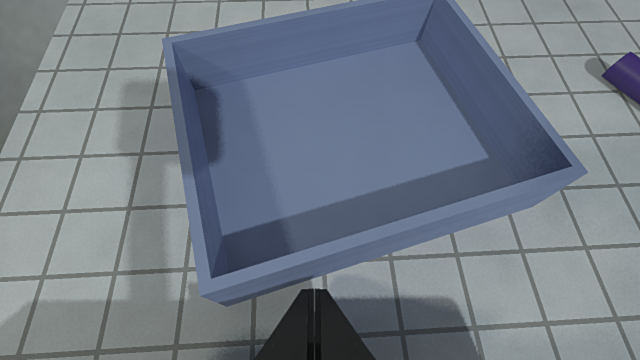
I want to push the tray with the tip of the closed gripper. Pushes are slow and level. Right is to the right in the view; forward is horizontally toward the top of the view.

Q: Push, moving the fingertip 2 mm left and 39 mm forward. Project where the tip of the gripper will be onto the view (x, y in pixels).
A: (309, 208)

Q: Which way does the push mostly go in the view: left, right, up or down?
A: up

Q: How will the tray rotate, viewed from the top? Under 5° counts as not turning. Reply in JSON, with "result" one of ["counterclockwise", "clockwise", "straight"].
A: {"result": "clockwise"}

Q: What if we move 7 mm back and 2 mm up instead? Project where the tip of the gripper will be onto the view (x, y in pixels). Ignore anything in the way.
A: (314, 324)

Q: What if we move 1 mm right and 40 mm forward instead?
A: (316, 205)
